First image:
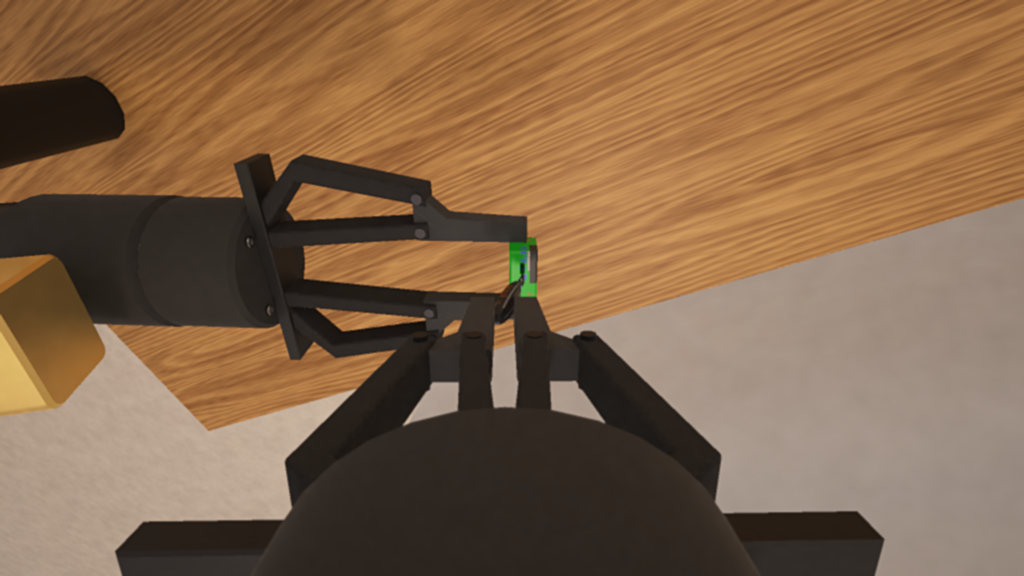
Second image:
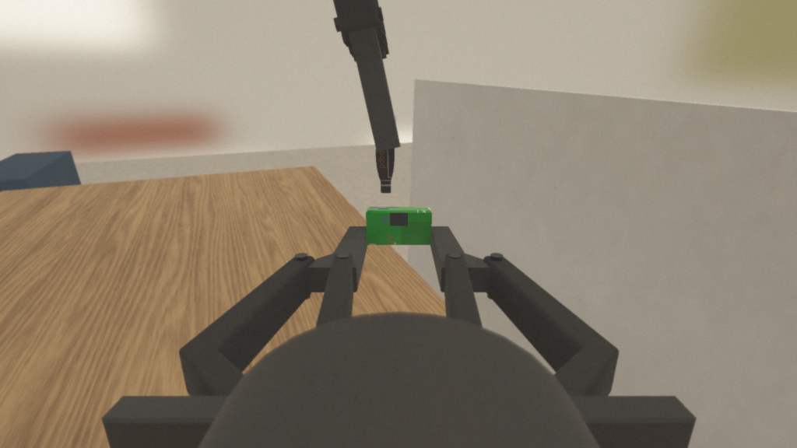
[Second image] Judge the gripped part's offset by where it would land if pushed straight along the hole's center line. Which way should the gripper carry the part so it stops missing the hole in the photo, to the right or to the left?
It should carry it to the left.
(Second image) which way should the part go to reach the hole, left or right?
left
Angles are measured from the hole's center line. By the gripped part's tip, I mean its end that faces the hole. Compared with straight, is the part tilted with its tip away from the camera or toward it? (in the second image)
It's tilted with its tip away from the camera.
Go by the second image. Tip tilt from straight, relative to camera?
19.1° away from the camera.
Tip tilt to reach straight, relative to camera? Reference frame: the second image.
19.1° toward the camera.
